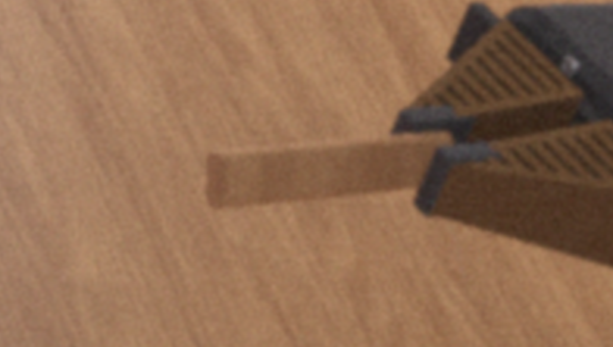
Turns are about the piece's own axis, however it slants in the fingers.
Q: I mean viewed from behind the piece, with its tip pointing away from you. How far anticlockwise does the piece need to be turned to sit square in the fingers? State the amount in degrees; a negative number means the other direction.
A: 24.5

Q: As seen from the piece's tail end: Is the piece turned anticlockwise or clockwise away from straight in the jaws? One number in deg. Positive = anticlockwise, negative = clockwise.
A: -24.5

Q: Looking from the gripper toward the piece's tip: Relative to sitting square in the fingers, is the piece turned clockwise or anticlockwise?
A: clockwise

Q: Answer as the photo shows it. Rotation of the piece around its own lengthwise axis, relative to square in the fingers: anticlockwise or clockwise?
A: anticlockwise
